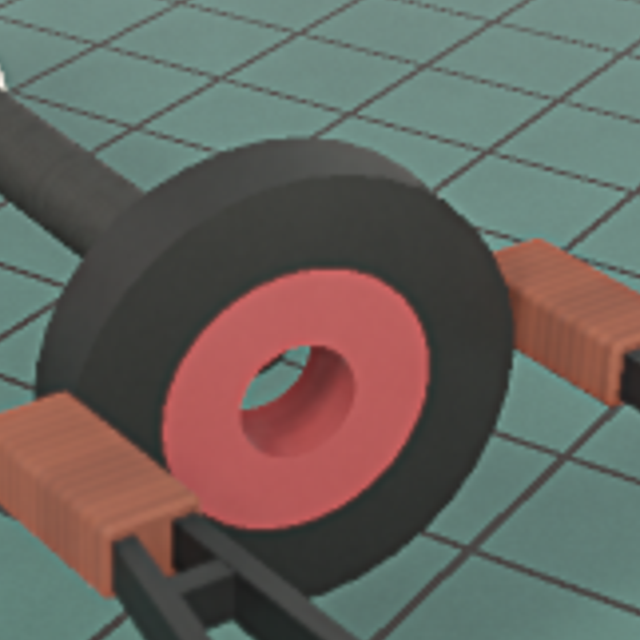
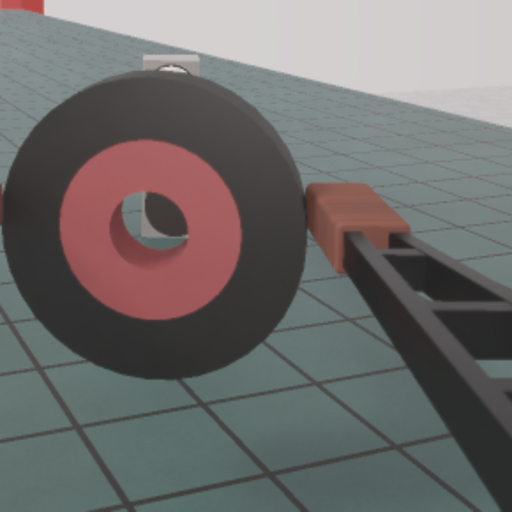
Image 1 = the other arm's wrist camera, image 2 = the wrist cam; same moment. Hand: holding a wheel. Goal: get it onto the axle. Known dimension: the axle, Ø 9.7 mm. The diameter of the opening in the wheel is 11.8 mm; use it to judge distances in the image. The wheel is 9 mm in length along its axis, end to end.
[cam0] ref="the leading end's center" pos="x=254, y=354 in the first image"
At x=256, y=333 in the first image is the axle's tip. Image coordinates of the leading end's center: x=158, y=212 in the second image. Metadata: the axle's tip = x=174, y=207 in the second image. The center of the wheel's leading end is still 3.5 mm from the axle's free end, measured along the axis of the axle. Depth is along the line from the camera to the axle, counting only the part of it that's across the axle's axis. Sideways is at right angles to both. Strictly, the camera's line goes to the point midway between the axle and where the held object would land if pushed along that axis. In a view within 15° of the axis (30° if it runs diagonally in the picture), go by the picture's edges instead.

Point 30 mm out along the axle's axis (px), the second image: x=176, y=271

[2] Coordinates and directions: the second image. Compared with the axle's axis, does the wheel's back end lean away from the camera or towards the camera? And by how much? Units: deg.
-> 0 degrees
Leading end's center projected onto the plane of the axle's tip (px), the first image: x=234, y=339
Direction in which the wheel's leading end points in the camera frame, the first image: [-0.39, -0.42, 0.82]
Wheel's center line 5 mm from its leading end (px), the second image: x=153, y=222
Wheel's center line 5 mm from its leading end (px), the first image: x=277, y=379
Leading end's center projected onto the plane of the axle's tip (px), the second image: x=159, y=206

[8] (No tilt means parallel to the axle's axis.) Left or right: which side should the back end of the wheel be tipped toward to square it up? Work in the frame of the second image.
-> Right

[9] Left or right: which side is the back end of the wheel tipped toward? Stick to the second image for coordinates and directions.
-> Left

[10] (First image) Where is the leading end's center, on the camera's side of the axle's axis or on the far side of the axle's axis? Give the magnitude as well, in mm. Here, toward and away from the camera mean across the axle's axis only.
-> Camera's side, 2 mm

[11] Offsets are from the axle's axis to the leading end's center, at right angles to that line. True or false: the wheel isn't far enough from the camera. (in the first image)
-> True

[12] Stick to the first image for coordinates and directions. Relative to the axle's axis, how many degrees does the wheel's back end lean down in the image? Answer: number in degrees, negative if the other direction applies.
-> 6

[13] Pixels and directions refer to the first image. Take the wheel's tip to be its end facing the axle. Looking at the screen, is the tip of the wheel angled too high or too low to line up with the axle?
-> Too high
